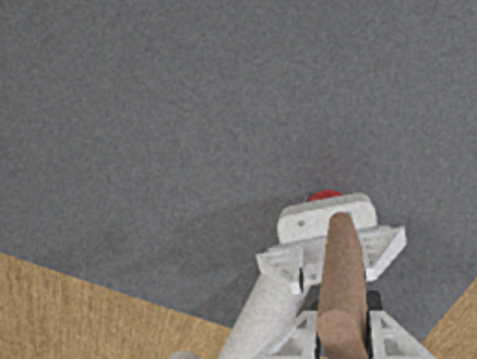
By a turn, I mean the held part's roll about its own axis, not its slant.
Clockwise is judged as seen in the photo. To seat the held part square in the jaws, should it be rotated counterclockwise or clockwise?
clockwise
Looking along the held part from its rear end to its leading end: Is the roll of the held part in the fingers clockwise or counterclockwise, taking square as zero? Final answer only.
counterclockwise
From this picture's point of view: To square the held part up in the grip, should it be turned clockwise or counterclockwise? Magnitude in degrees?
18.2 deg clockwise
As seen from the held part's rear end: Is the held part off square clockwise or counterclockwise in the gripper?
counterclockwise
